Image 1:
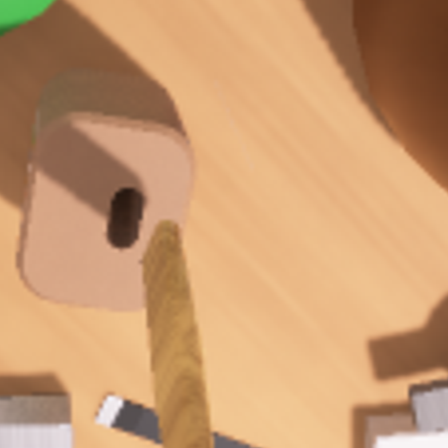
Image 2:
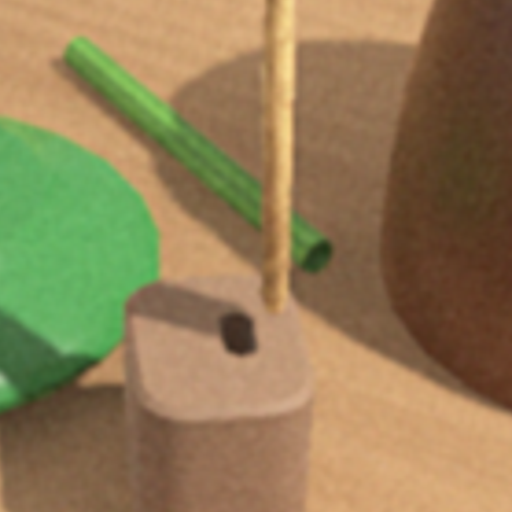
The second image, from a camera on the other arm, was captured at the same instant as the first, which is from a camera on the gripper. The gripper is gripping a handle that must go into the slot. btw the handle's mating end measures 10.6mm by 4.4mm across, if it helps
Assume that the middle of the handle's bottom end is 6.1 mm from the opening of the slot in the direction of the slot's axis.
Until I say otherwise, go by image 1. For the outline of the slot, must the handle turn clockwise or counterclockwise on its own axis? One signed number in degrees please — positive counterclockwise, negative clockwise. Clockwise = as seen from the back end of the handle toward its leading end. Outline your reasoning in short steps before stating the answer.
Across its leading end, its midline runs from [152, 235] to [166, 240]
Matched to the slot, that would run from [151, 236] to [166, 238]
So it's rolled about 10° clockwise
Answer: 10
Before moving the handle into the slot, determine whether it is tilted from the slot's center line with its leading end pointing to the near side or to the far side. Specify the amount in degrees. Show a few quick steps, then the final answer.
If it were straight, the handle would be seen about 24° from end-on
It's seen about 23° from end-on
Its back end leans 24 - 23 = 1° to the near side, so its leading end points to the far side
Answer: far side, 1°
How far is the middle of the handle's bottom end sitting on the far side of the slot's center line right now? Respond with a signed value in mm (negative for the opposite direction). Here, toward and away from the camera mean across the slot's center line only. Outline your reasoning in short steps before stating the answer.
Image 1: leading end at [159, 237], slot at [125, 218]
Image 2: leading end at [274, 303], slot at [238, 334]
Let g be the gap along the axis, d the offset away from image 1's camera, and s the offset to the right in image 1
s ≈ 5.5 mm
In image 1 it looks 4.2 mm out along the axis: 0.38 g + 0.92 d - 0.04 s = 4.2
In image 2 it looks 5.3 mm out along the axis: 0.79 g - 0.53 d + 0.3 s = 5.3
Solving: g = 6.1 mm, d = 2.3 mm
Answer: 2.3
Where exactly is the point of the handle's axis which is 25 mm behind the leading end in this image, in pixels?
[168, 302]
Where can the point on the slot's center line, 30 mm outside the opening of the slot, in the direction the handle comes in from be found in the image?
[135, 292]
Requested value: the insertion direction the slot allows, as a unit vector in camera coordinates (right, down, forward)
[0.01, -0.35, 0.94]
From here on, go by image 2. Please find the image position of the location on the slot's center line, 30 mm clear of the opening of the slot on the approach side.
[243, 183]
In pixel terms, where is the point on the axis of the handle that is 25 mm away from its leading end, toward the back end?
[276, 176]
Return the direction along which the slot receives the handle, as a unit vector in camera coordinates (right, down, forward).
[-0.04, 0.70, 0.72]
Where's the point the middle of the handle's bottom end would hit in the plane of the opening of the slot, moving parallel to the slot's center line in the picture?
[272, 332]
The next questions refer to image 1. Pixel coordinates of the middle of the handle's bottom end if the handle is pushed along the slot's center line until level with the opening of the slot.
[156, 224]
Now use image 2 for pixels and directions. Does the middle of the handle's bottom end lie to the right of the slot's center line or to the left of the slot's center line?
right
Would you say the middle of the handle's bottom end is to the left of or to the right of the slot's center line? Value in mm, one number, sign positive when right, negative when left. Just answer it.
5.8
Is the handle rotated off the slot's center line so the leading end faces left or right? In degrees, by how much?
right, 2°
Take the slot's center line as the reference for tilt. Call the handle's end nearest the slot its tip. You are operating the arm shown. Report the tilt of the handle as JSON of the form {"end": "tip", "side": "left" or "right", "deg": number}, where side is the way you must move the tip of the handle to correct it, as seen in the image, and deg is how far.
{"end": "tip", "side": "left", "deg": 2}
